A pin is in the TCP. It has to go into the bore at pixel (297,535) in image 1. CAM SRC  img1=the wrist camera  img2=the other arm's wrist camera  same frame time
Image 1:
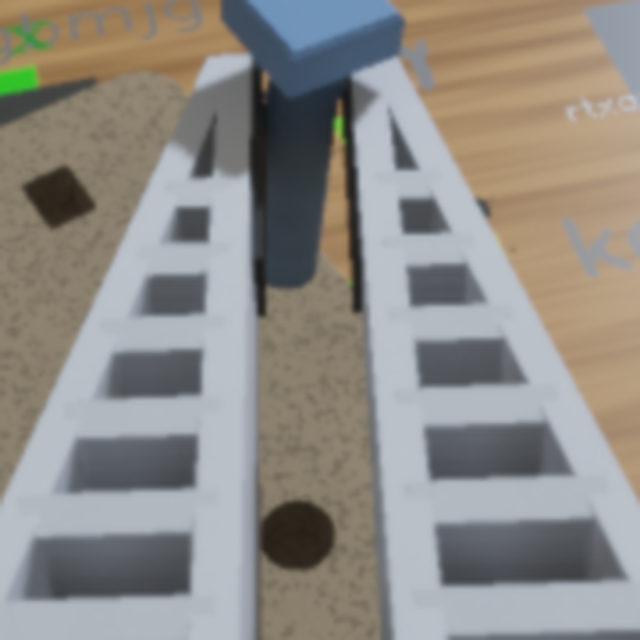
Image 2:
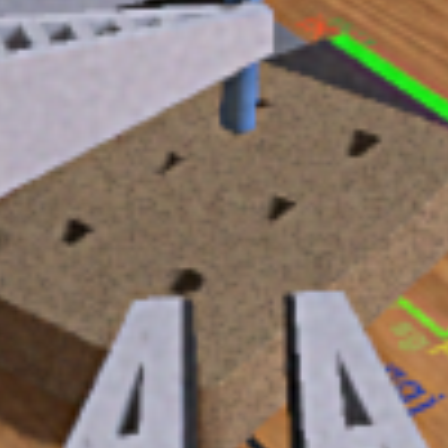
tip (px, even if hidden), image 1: [284, 269]
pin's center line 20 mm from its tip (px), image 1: [298, 135]
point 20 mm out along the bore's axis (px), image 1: [289, 440]
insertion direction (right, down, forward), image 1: [0.04, 0.69, 0.72]
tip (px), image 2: [237, 125]
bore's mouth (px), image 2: [182, 281]
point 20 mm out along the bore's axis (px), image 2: [178, 197]
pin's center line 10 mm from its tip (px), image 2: [239, 81]
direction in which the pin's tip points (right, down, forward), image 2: [-0.02, 0.68, 0.73]
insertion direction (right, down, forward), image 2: [0.02, 0.75, 0.66]
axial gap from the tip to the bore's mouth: 33 mm
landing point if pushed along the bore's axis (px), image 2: [239, 267]
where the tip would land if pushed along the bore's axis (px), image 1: [296, 442]

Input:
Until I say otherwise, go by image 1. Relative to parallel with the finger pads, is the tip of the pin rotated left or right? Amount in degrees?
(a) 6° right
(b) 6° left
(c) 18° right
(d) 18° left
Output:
b

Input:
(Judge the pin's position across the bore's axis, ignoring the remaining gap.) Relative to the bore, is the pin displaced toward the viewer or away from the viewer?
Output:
Away from the viewer

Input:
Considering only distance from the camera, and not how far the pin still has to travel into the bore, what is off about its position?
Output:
It is too far from the camera

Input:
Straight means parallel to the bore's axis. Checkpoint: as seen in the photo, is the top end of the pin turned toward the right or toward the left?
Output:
right

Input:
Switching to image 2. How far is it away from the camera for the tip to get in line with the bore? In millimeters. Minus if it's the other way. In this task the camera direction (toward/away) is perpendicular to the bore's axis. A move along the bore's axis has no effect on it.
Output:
-4

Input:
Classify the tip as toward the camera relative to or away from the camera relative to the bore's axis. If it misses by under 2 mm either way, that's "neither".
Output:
away
